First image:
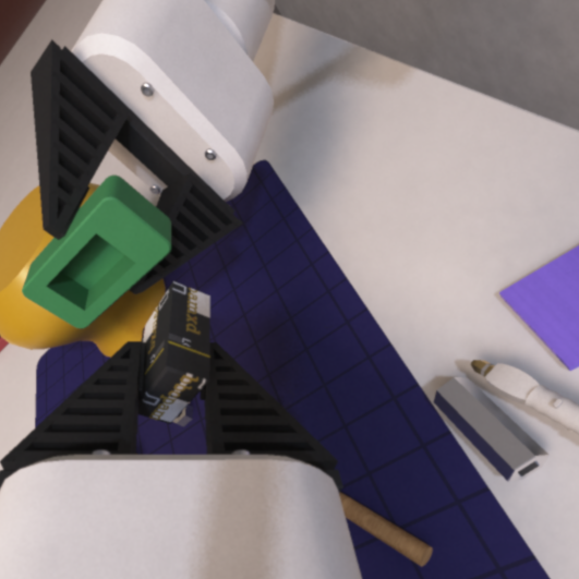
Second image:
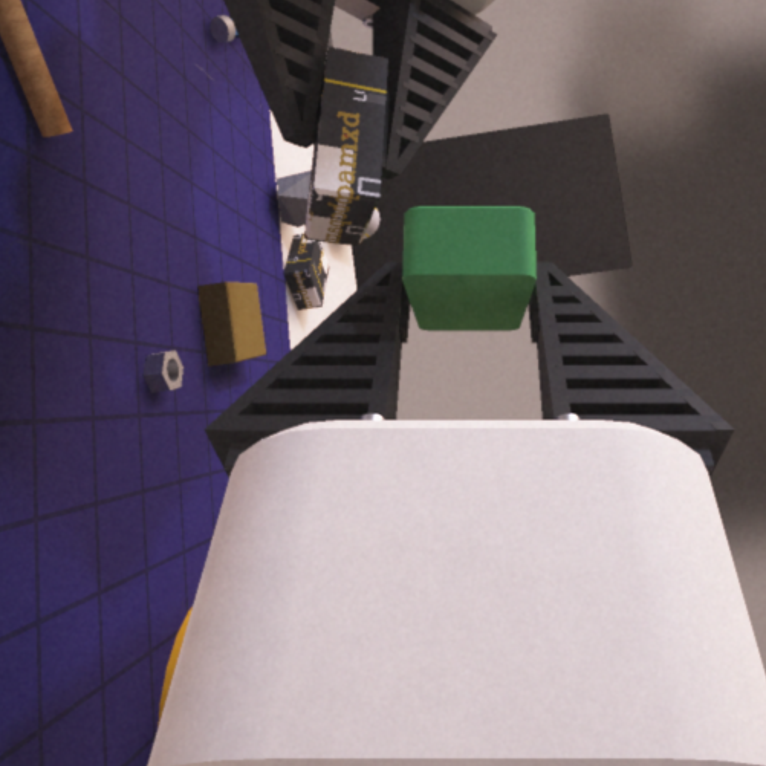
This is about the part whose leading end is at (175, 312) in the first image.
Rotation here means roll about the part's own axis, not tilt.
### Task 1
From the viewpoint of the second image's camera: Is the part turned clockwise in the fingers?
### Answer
No

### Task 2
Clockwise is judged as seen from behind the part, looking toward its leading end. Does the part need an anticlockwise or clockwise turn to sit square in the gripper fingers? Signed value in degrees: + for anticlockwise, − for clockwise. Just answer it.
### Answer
+25

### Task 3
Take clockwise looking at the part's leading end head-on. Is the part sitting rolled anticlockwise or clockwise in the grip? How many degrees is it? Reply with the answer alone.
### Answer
Anticlockwise, 25 degrees
